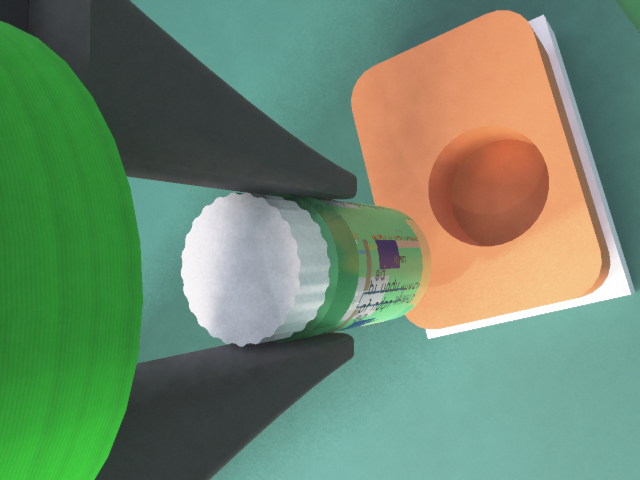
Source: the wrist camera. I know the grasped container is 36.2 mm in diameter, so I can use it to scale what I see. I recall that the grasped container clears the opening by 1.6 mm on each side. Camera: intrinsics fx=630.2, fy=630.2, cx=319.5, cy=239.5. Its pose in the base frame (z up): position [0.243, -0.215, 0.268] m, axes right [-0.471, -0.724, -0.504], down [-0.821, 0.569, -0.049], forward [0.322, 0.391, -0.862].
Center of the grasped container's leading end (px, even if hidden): (380, 263)
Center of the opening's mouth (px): (485, 186)
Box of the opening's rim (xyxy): [428, 125, 548, 246]
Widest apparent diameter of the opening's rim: 124 px
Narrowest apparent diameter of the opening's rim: 117 px
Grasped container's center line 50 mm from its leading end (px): (291, 266)
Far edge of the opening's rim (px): (429, 177)
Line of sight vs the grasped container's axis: 27°
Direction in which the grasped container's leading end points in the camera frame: [0.53, 0.01, 0.85]
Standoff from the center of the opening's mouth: 18.6 mm
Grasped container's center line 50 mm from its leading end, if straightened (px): (297, 259)
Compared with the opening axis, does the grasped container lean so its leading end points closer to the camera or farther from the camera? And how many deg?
Closer, 1°
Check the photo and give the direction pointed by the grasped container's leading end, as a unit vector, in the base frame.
[0.01, -0.05, -1.00]
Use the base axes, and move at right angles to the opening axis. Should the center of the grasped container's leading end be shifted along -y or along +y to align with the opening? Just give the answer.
-y
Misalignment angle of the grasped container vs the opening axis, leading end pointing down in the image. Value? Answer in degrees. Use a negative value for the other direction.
-2
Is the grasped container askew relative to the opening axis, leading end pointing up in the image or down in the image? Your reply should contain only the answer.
Up
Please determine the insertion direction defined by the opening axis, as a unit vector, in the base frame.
[0.00, 0.00, -1.00]
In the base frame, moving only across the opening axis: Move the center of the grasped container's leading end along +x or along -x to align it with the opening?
+x
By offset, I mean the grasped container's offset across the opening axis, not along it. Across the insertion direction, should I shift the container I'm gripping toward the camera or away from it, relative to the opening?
I should shift it toward the camera.
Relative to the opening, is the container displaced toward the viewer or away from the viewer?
Away from the viewer
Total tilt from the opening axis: 3°
